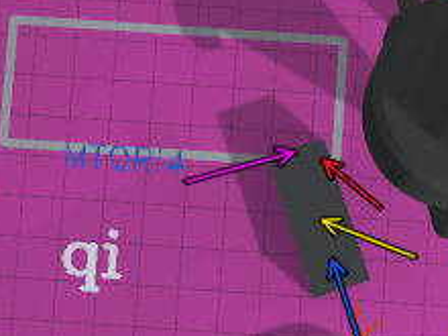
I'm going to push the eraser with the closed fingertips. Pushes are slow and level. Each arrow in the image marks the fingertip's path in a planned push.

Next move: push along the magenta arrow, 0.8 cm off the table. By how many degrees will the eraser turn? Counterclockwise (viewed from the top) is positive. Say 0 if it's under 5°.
-21

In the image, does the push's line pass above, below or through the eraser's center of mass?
Above it

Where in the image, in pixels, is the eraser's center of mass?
(318, 218)

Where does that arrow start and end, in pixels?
From (186, 181) to (293, 152)
